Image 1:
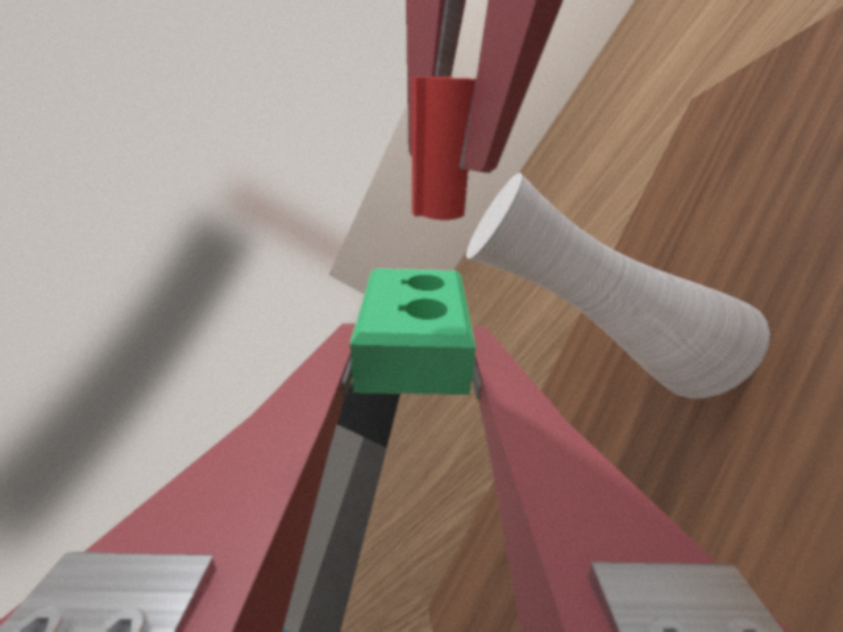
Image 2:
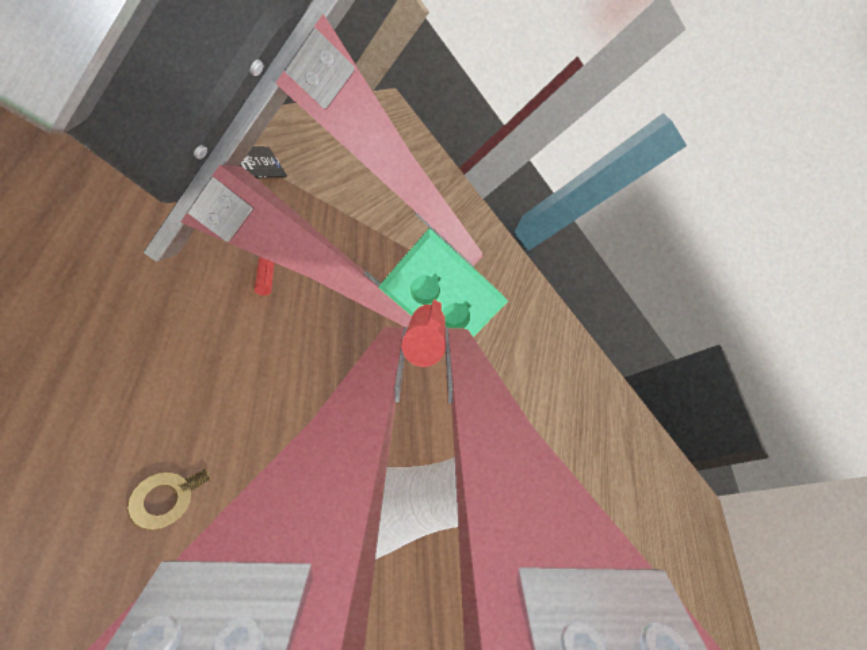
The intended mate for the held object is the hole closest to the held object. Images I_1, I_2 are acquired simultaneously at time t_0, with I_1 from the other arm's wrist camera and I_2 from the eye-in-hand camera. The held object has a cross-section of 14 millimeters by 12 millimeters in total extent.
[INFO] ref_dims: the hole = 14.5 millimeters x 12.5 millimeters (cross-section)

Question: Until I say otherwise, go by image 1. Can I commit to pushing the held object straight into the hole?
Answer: Not yet. Tilt the held object's tail end 3° away from the viewer, pivoting on its tip. Twist it 17° clockwise, as seen from its tail end. Move the held object 3 mm to the left and 5 mm toward the viewer. Then push it straight in.
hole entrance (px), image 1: (426, 308)
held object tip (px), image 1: (442, 212)
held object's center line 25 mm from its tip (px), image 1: (447, 103)
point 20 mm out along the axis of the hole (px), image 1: (429, 242)
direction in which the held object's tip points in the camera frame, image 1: [-0.02, 0.83, 0.56]
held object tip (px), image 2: (428, 321)
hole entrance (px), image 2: (425, 290)
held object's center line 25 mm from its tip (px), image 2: (424, 341)
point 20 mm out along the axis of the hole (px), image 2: (424, 301)
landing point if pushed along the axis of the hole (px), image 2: (428, 303)
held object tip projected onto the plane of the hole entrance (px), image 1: (437, 300)
